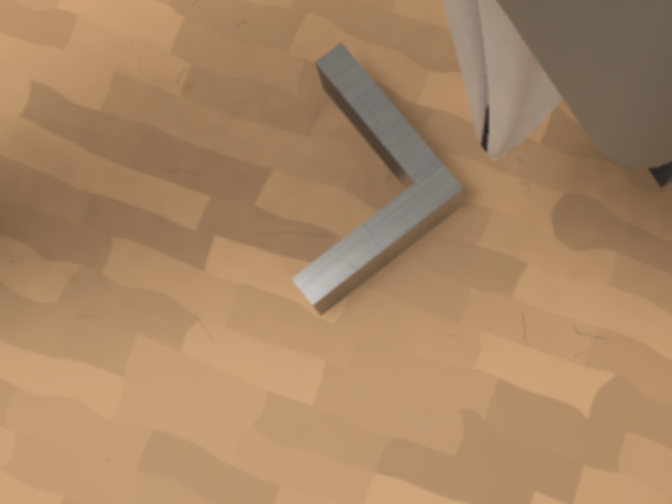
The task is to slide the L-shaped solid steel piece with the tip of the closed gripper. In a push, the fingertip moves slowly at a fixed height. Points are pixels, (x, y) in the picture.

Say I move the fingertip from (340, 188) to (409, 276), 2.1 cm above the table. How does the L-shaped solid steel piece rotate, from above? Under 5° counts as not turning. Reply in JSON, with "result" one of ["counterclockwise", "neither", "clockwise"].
{"result": "counterclockwise"}
